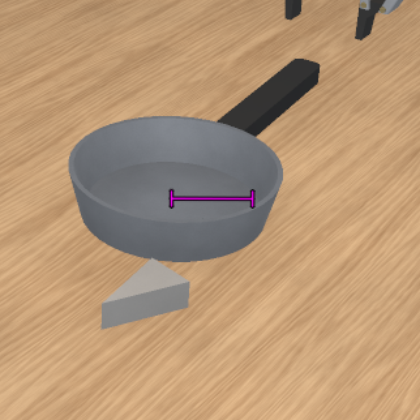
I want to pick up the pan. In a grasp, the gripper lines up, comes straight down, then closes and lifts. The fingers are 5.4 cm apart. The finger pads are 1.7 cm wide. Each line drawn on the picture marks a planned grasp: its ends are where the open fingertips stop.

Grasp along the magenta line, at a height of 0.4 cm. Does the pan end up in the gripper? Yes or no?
No
